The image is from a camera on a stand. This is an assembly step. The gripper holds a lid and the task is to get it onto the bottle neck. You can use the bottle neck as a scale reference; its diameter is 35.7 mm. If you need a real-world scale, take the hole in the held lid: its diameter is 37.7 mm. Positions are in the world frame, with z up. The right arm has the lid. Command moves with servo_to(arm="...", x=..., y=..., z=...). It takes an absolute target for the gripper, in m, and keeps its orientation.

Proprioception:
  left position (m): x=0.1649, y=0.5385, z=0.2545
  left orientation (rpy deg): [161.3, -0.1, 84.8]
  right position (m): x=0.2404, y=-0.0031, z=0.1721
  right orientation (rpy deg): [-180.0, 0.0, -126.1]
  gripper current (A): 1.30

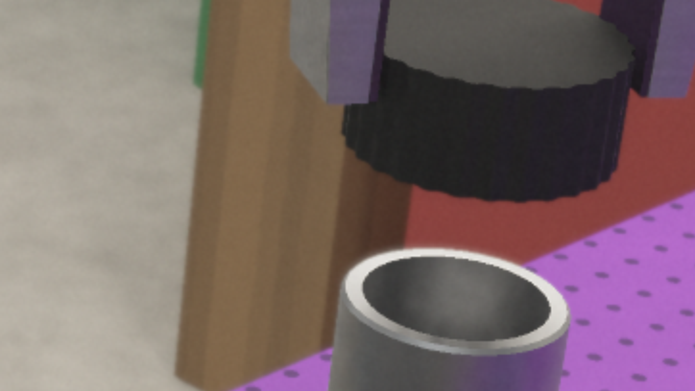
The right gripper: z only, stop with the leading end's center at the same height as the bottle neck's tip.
servo_to(arm="right", x=0.2404, y=-0.0031, z=0.1466)

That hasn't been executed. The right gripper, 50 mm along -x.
servo_to(arm="right", x=0.1904, y=-0.0031, z=0.1721)
